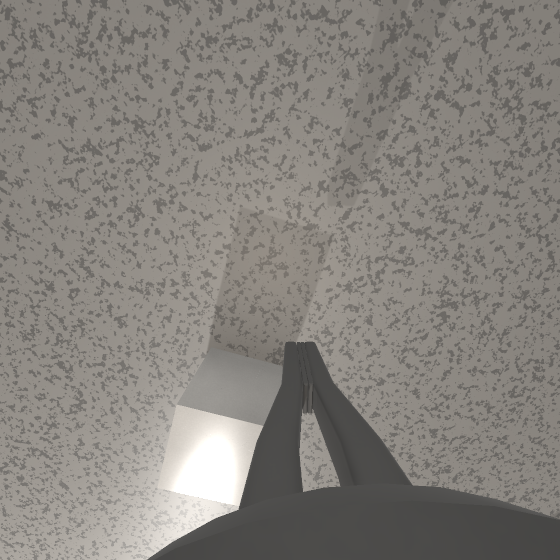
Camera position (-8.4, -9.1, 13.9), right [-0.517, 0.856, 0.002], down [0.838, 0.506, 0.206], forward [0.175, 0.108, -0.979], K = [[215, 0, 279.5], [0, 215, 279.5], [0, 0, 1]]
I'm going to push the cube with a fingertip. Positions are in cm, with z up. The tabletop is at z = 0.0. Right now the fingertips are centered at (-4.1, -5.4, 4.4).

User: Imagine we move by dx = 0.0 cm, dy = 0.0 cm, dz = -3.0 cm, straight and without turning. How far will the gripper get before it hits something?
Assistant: All the way
